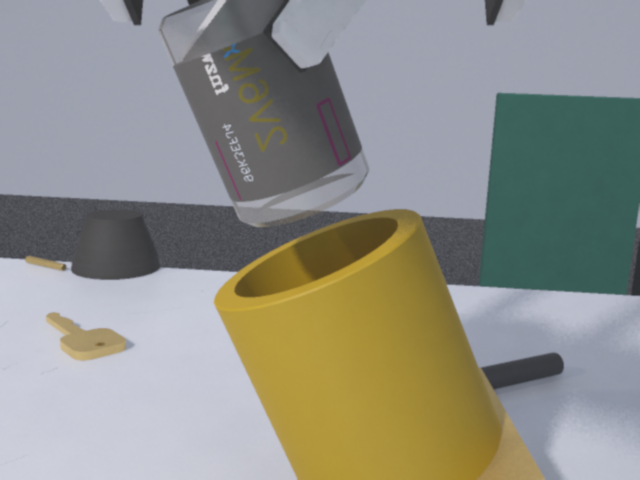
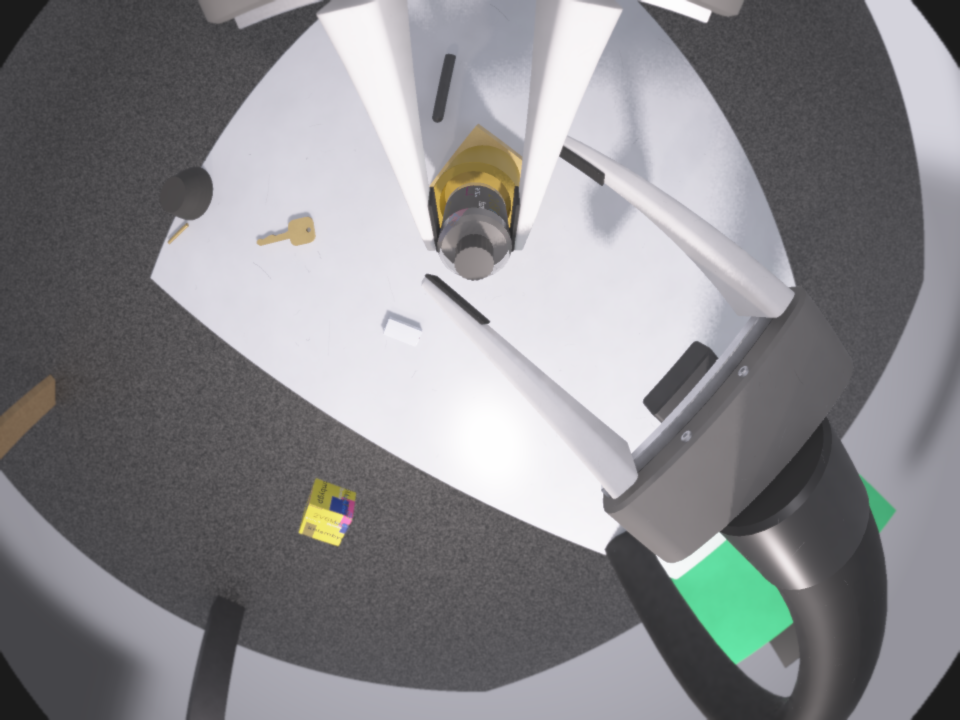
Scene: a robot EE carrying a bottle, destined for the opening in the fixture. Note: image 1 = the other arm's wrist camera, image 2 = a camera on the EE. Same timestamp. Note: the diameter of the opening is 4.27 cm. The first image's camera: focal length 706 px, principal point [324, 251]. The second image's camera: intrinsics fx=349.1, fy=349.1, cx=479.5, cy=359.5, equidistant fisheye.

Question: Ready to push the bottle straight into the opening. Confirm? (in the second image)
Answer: Not yet. Tilt the bottle's back end 5.9° left, pivoting on its leading end. Then guide it straight in.
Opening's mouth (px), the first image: [315, 255]
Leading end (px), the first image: [306, 199]
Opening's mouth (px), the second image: [474, 205]
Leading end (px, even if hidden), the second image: [475, 208]
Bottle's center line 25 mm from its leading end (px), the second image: [475, 227]
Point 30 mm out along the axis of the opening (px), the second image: [468, 224]
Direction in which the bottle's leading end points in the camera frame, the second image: [0.00, -0.73, 0.68]
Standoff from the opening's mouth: 13.4 mm
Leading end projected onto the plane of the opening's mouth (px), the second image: [478, 201]
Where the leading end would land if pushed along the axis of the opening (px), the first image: [328, 249]
